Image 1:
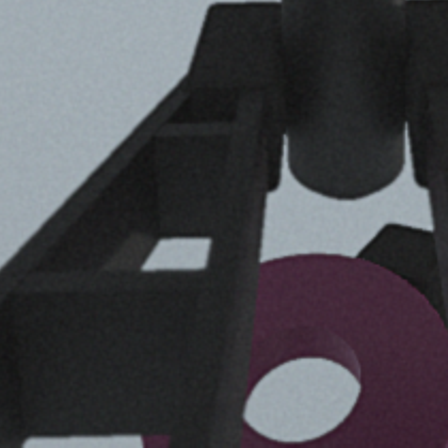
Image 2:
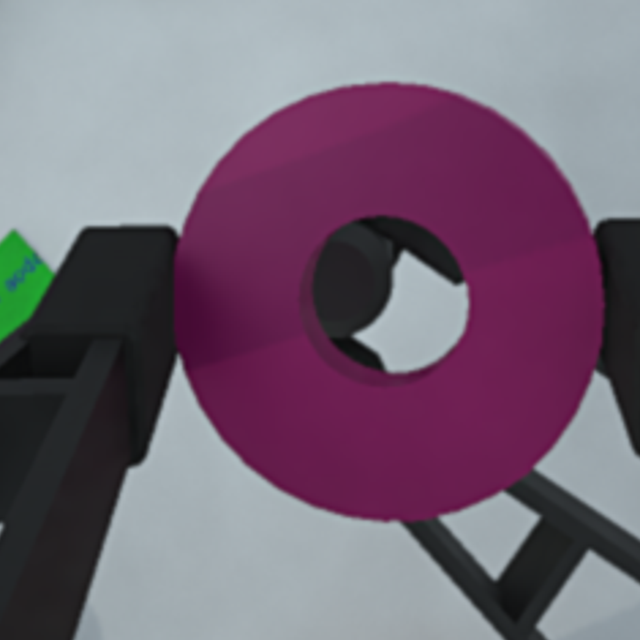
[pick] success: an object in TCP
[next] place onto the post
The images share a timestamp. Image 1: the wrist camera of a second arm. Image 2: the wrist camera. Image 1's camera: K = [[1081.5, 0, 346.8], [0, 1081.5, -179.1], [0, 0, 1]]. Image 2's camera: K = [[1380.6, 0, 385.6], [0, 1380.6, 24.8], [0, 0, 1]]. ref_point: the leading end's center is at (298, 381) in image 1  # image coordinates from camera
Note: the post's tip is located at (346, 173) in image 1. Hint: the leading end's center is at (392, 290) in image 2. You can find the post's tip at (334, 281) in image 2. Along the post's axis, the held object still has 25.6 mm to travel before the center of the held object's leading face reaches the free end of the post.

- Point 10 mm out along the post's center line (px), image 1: (347, 248)
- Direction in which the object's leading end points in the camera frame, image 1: [-0.11, -0.88, -0.45]
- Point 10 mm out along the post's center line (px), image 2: (330, 295)
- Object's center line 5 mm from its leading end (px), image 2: (383, 299)
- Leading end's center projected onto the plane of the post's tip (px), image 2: (390, 254)
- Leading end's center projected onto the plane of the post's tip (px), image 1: (291, 195)
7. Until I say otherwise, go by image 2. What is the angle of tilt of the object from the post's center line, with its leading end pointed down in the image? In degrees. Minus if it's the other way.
-1
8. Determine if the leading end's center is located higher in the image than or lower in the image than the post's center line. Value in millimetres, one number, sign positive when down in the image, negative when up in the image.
-3
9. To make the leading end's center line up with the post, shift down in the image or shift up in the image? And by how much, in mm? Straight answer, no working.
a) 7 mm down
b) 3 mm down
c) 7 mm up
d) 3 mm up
b
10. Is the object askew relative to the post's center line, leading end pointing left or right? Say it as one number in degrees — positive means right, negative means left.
8
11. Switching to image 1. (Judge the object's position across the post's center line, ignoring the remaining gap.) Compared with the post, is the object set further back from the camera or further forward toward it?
Further forward
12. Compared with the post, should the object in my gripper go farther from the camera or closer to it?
It should go farther from the camera.
